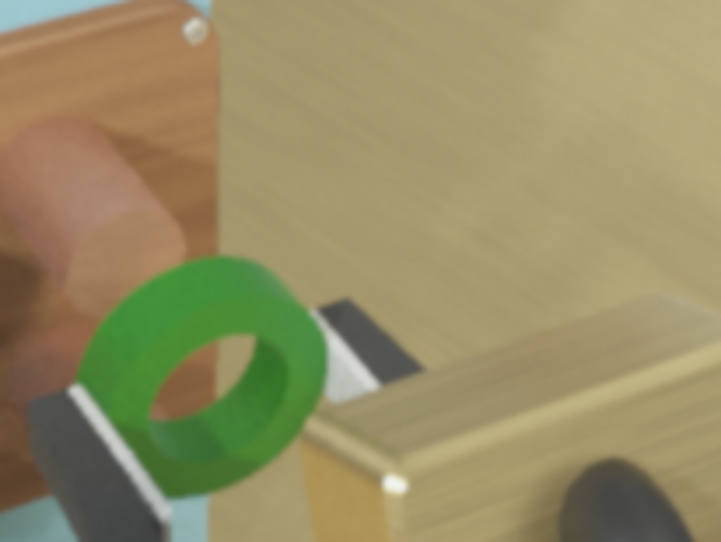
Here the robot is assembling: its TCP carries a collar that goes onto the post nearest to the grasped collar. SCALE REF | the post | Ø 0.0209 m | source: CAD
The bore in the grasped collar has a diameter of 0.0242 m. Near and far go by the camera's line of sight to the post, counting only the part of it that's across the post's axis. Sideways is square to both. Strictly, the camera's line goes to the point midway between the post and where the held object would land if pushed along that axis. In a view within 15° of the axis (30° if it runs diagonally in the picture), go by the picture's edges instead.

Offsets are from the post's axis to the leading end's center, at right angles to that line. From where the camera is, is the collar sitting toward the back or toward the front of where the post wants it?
back
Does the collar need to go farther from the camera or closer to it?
Closer to the camera, by 3.9 mm.
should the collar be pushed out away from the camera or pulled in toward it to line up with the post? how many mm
pulled in toward the camera, 3.9 mm
